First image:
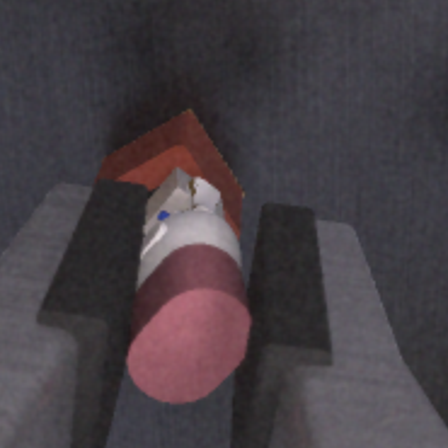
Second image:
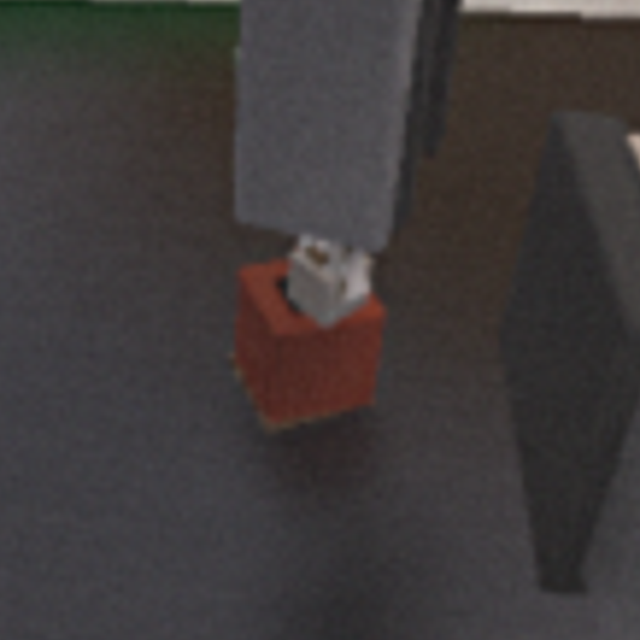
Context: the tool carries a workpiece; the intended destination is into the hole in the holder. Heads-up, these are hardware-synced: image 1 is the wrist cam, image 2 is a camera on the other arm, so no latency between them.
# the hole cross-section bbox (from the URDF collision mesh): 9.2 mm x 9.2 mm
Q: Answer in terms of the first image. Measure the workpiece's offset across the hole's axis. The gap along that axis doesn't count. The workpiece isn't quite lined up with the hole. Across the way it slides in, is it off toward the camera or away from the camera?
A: toward
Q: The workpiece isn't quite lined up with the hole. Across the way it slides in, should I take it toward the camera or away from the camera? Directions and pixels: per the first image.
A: away
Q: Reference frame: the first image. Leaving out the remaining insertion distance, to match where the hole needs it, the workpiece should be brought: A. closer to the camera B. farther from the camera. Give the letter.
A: B
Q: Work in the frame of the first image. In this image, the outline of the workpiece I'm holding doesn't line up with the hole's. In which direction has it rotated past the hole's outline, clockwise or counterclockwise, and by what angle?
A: Counterclockwise, 20°.
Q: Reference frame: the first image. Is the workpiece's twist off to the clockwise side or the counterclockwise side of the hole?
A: counterclockwise
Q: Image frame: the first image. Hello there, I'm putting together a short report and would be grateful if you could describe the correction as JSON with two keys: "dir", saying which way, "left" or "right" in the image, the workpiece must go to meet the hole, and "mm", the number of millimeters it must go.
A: {"dir": "left", "mm": 2.1}
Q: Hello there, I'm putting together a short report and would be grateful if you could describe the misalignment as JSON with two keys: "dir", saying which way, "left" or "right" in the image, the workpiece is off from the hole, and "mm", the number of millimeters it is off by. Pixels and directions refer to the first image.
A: {"dir": "right", "mm": 2.1}
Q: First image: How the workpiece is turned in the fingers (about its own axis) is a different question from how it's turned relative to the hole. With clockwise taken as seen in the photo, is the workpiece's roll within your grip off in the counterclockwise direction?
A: No
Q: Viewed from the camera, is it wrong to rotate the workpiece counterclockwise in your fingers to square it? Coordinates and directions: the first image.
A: No
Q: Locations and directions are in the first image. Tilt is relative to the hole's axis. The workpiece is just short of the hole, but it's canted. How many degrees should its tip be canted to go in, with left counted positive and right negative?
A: -6°
